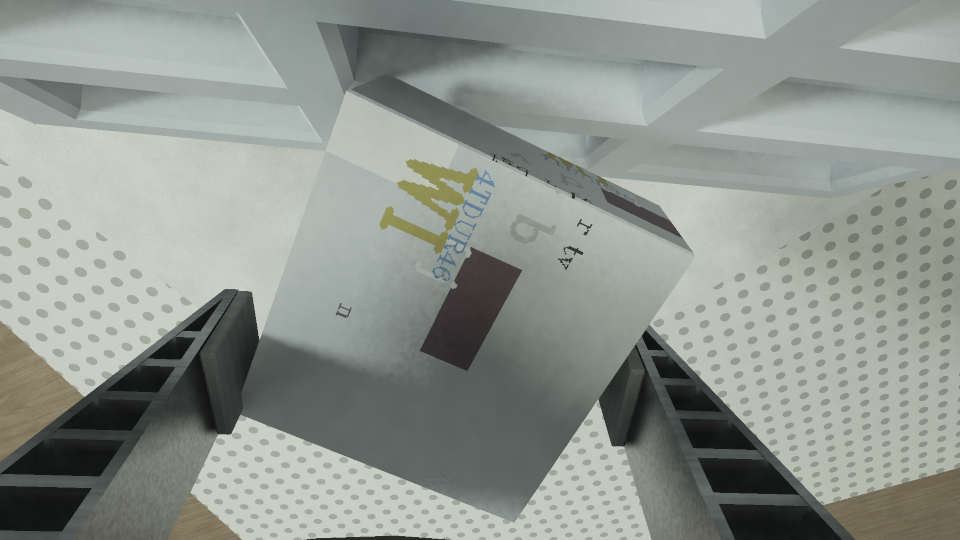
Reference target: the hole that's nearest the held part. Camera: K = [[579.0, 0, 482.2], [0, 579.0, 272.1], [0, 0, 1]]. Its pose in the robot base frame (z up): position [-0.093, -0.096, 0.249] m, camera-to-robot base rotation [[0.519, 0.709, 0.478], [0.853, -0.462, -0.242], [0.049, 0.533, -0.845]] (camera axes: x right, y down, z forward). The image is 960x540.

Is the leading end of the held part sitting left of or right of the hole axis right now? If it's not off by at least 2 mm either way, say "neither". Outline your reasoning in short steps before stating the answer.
Leading end at [528, 156], hole at [511, 83]
Gap along the axis ≈ 13.9 mm
Pushed straight in, it lands at [534, 67]
Its miss has a component of 21.1 px right
Scale that way ≈ 6.24 px/mm
Offset = 21.1 / 6.24 = 3.4 mm
Answer: Right
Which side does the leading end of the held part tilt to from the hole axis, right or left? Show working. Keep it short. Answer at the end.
Leading end at [528, 156]
50 mm back along its center line: [407, 395]
If it were straight, that would be at [505, 486]
The difference has a component of 112.8 px left
At about 5.92 px/mm, that's 112.8 / 5.92 = 19.1 mm
Its rear end leans asin(19.1 / 50) = 22° that way, so its leading end points right
Answer: Right
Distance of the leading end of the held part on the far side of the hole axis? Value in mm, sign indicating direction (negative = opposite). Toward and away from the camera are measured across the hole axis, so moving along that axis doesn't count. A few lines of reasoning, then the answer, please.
Leading end at [528, 156], hole at [511, 83]
Gap along the axis ≈ 13.9 mm
Pushed straight in, it lands at [534, 67]
Its miss has a component of 17.3 px towards the camera
Scale that way ≈ 2.4 px/mm
Offset = 17.3 / 2.4 = 7.2 mm
Answer: -7.2
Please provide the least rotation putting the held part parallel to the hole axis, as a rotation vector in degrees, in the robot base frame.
[-26, -15, 16]
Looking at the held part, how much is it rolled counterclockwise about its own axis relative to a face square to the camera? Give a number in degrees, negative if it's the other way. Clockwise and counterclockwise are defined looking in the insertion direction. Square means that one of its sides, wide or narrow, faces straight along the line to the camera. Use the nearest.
-6
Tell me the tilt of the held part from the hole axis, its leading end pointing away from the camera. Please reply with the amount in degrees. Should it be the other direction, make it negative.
-26
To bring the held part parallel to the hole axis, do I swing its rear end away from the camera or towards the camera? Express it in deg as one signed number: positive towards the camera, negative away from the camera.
26
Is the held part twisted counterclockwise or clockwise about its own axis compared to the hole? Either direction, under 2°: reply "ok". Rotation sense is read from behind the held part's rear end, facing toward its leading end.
Counterclockwise
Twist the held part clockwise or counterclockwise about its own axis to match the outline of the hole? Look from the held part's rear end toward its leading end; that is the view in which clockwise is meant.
Clockwise
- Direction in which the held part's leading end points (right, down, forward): [0.42, -0.82, -0.39]
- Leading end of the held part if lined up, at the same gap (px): [506, 165]
